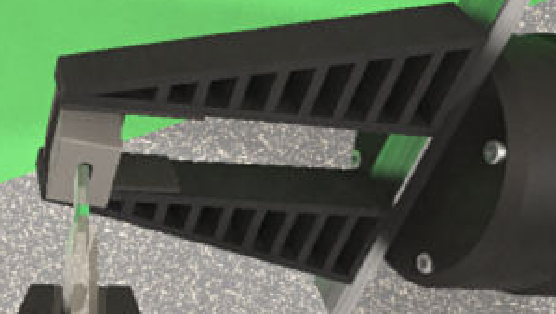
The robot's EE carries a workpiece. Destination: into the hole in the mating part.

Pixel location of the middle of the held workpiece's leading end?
x=81, y=173
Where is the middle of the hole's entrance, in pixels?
x=83, y=175
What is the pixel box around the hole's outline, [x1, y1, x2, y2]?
[74, 162, 92, 187]
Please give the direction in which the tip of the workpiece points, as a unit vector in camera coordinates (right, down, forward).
[0.00, -0.75, 0.66]
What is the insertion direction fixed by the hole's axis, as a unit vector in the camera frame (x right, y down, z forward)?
[0.01, -0.59, 0.80]
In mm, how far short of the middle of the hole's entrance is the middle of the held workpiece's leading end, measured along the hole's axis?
11 mm
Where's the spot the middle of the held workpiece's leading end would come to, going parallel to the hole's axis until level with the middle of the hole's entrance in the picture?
x=82, y=141
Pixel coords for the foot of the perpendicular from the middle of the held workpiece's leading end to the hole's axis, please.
x=82, y=208
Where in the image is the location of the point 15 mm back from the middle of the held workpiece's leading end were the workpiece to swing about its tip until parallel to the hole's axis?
x=80, y=226
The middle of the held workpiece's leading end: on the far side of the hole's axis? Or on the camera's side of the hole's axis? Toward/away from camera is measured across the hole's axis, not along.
Camera's side
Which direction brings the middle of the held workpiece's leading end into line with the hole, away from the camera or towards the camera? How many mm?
9 mm away
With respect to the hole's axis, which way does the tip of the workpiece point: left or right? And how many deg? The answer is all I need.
1 degree left
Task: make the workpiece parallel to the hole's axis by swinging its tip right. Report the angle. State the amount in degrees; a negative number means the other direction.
+1
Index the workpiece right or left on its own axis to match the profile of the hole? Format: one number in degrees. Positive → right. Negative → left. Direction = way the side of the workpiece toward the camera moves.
+1
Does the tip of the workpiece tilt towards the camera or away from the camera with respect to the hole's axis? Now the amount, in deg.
12 degrees towards
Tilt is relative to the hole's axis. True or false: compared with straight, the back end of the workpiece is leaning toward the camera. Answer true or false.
false
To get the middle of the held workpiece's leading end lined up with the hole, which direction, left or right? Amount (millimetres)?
0 mm
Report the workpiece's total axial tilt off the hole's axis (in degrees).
12
